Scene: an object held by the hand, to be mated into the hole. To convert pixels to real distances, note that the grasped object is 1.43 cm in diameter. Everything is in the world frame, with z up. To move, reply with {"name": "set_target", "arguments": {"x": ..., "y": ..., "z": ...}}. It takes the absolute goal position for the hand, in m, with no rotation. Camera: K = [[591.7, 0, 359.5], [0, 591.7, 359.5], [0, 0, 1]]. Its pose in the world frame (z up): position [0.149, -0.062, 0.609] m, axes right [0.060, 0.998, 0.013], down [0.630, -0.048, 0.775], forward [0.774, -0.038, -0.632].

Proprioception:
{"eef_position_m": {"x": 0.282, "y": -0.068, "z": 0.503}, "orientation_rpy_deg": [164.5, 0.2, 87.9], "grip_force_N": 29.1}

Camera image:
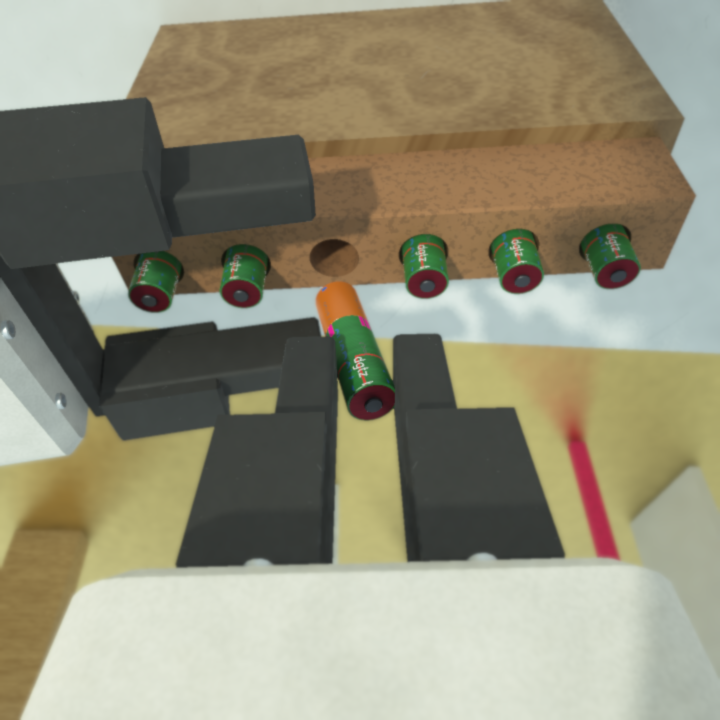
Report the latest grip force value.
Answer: 29.1 N
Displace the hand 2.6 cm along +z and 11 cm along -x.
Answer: {"name": "set_target", "arguments": {"x": 0.172, "y": -0.068, "z": 0.529}}
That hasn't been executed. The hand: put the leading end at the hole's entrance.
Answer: {"name": "set_target", "arguments": {"x": 0.279, "y": -0.069, "z": 0.486}}
